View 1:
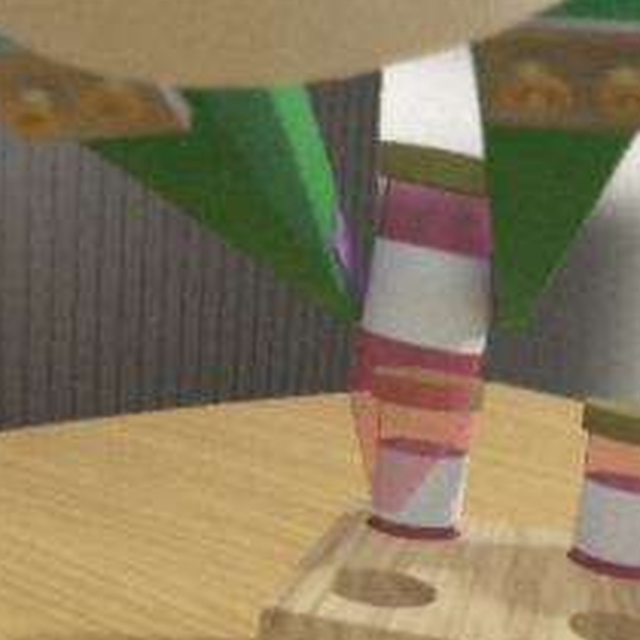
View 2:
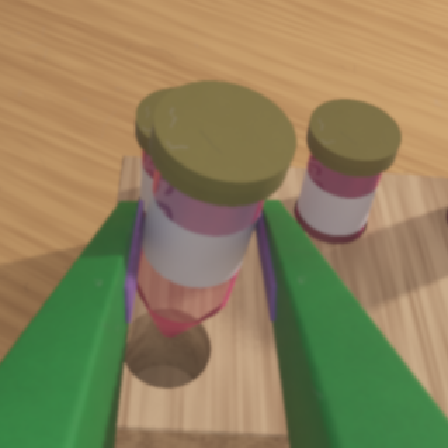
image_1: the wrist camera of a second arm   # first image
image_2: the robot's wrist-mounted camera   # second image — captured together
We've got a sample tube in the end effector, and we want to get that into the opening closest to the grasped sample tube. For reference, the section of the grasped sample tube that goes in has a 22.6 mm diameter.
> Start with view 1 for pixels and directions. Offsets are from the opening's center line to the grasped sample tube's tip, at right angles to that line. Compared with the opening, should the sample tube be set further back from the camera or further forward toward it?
Further back
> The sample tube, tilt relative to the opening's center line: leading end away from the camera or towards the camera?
away
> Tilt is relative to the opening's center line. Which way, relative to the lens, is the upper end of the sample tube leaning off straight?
Toward the lens
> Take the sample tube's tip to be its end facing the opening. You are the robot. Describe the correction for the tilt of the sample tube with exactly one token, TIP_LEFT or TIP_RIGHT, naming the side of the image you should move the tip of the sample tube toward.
TIP_RIGHT
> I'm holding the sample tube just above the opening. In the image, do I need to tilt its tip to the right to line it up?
Yes
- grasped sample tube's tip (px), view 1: [385, 507]
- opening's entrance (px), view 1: [379, 586]
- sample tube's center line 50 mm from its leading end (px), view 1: [438, 253]
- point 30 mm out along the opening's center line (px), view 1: [396, 442]
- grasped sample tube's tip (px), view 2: [169, 327]
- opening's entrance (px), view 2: [166, 346]
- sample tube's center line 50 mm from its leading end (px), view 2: [207, 193]
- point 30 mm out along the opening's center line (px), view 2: [172, 278]
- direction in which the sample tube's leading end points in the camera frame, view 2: [-0.19, 0.74, 0.65]
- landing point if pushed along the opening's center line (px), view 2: [166, 366]
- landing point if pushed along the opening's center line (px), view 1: [375, 595]
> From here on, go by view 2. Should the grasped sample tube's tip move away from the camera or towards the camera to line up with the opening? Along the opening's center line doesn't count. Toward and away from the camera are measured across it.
away
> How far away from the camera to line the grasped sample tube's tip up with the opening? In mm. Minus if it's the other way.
5.7
